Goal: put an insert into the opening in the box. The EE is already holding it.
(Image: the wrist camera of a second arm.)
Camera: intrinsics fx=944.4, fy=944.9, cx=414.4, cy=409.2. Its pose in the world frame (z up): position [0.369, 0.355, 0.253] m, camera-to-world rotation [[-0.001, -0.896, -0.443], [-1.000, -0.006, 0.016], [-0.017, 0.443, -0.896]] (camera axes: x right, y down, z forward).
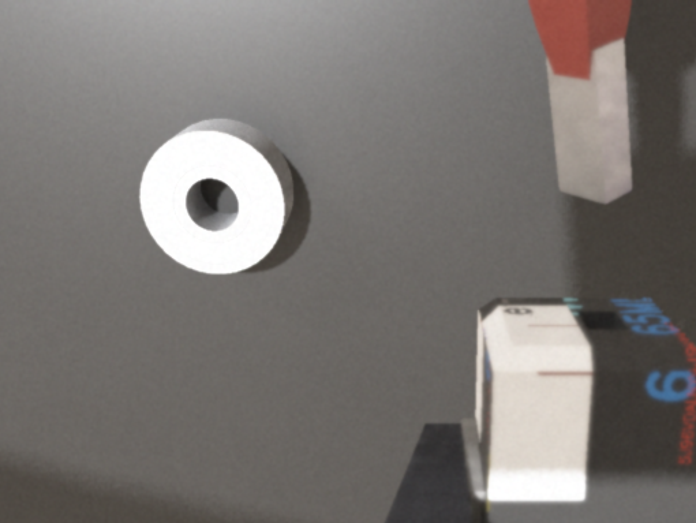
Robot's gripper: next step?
Tilt the insert's rear end 8 degrees to the right and 15 degrees away from the viewer, pivoting on its tip. Roll it 35 degrees clockwise, as seen from its rear end. Move the insert 2 mm to the right and 6 mm toward the viewer. Then guide it straight in.
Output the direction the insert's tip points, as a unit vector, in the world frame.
[-0.97, -0.18, -0.14]
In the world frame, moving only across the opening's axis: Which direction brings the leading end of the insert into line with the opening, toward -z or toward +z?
+z
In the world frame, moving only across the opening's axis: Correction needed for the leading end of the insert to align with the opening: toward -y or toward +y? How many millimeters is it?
0 mm
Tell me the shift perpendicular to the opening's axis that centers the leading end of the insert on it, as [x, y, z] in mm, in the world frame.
[0.6, -0.4, 6.2]
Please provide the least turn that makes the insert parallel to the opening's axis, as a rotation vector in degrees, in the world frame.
[-1, 13, -10]
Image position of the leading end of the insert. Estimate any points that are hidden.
(595, 191)
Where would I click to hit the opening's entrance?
(601, 320)
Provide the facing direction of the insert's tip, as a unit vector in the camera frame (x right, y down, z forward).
[0.18, 0.81, 0.56]
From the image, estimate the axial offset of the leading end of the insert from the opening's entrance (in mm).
11 mm
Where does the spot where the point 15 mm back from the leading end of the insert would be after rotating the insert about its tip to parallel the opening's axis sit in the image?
(606, 27)
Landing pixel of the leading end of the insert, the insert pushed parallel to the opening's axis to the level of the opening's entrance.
(587, 303)
